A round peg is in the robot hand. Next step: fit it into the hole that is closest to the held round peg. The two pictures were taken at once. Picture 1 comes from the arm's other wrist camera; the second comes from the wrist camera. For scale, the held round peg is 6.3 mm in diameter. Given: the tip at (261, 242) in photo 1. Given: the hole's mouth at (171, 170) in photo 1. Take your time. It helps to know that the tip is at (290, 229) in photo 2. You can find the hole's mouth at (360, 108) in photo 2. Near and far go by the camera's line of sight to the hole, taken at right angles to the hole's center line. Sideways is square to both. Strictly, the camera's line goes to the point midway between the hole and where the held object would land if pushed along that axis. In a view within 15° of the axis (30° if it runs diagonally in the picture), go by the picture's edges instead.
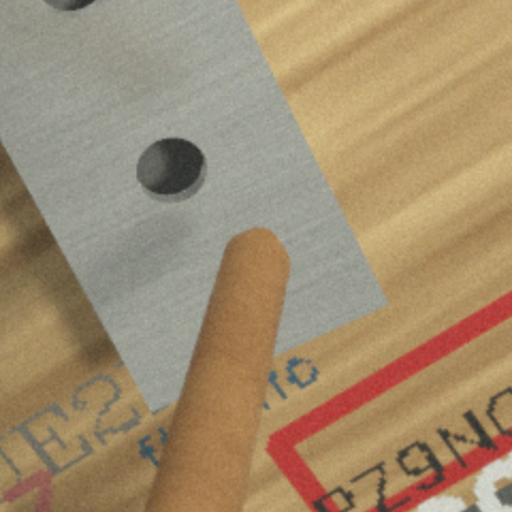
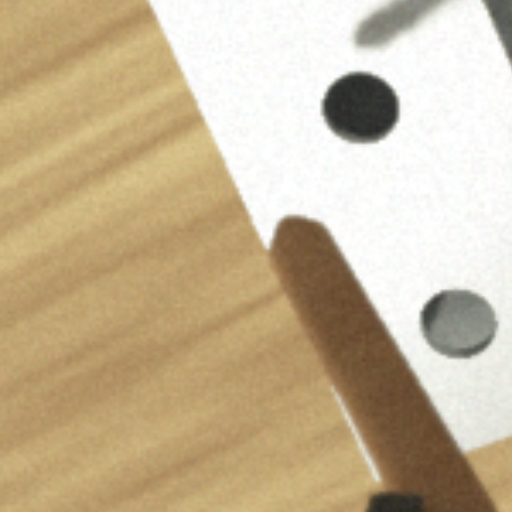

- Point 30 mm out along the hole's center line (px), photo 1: (239, 306)
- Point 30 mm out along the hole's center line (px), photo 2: (326, 248)
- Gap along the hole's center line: 22.4 mm
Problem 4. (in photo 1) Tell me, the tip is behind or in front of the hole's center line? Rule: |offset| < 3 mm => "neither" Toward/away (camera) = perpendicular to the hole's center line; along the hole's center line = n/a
neither
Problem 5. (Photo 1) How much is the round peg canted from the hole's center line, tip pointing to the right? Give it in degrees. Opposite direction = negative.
20
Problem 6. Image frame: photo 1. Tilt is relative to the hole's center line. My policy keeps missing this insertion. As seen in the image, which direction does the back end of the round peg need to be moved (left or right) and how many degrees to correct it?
Right, 20 degrees
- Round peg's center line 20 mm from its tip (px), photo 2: (351, 338)
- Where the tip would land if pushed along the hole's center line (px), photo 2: (320, 127)
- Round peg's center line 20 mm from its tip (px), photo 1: (233, 353)
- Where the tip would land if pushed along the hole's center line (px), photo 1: (207, 149)
